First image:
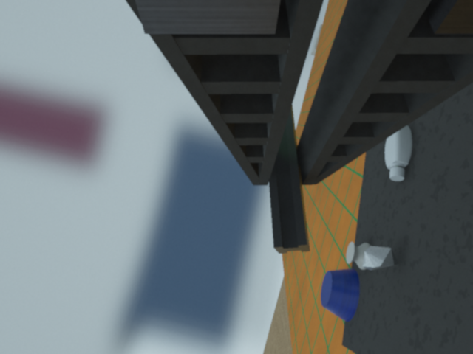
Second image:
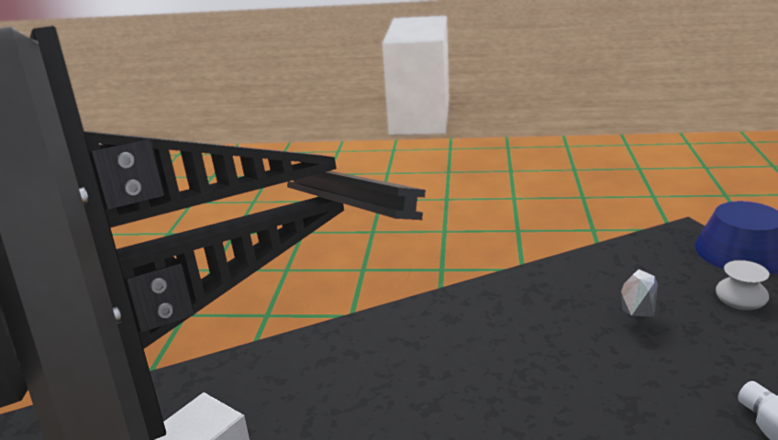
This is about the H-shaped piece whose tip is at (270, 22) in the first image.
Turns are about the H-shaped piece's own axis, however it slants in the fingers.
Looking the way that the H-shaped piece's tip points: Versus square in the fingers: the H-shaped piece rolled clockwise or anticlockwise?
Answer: Anticlockwise
